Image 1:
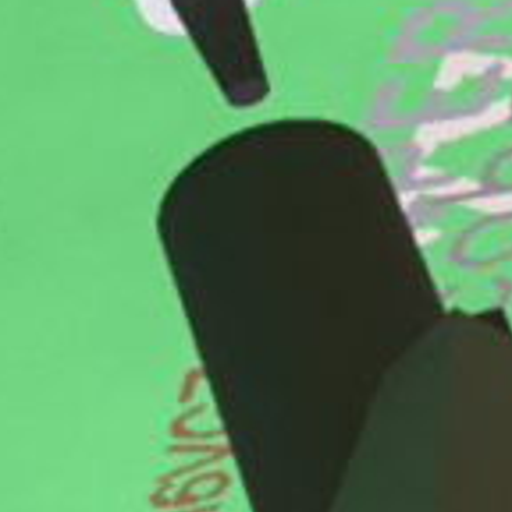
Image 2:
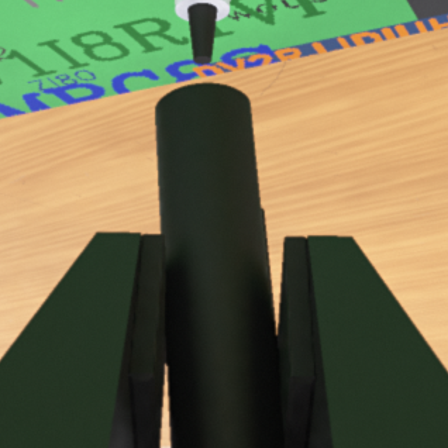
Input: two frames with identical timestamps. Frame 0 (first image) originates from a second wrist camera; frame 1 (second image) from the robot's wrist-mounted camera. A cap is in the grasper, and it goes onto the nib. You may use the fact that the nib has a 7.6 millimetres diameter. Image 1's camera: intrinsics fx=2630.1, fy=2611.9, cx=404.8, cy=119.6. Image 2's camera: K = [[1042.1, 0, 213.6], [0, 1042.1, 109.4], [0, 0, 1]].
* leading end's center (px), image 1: (270, 196)
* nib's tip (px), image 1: (248, 93)
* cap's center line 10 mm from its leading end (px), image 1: (329, 352)
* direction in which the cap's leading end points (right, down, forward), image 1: [-0.31, -0.70, 0.64]
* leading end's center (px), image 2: (202, 106)
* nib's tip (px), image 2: (202, 60)
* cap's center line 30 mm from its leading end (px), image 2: (221, 353)
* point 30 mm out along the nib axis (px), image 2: (202, 301)
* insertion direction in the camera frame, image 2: [-0.01, -0.92, 0.40]
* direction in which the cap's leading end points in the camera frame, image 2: [-0.07, -0.86, 0.50]
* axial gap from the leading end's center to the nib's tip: 6.9 mm
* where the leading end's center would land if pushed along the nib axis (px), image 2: (202, 54)
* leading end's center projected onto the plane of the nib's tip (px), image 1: (224, 88)
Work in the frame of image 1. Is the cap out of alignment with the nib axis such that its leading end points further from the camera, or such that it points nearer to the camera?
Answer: further
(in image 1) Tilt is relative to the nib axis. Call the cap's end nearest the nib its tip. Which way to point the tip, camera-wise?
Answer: Toward the camera.
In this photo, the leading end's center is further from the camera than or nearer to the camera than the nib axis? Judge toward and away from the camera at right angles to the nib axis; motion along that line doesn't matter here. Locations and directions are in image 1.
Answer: nearer
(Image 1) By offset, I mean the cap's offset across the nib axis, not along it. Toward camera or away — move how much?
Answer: 1.2 mm away from the camera.
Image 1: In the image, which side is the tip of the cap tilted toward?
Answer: Right
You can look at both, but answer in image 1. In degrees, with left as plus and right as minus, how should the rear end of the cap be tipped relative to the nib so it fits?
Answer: -1.6°
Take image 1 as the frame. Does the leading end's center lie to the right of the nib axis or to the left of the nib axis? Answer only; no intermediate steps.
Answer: left
